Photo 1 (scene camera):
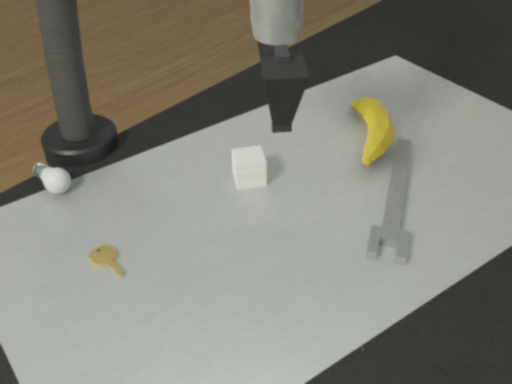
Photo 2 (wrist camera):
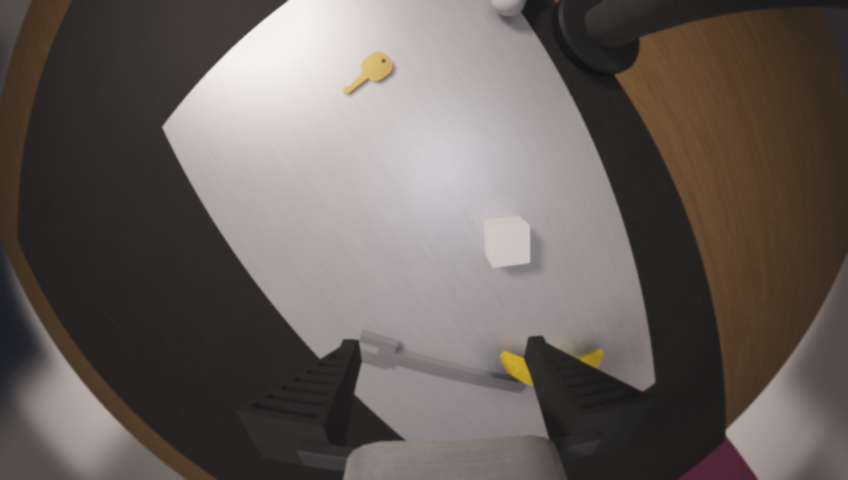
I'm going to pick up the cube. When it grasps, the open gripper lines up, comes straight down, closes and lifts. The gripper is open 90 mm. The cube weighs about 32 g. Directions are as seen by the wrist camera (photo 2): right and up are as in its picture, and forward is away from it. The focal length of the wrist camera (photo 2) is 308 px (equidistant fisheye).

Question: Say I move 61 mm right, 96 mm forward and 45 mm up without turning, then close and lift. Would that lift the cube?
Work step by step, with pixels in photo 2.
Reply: Open fingertips: [456, 257] and [557, 256]
Their height above the table: 29 mm
Way in: clear.
The fingers overlap it by 4 mm from their tips.
Width at the pads: 33 mm
Once gripped, the pads press on it head-on.
Weight: about 32 g
Center of mass: [506, 240], 11 mm horizontally from the middle of where it's gripped
The pads can hold that.
Answer: Yes

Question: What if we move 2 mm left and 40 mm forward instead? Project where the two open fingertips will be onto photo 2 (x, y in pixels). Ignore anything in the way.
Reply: [369, 330] and [504, 328]

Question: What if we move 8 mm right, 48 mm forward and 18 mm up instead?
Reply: [385, 301] and [516, 299]
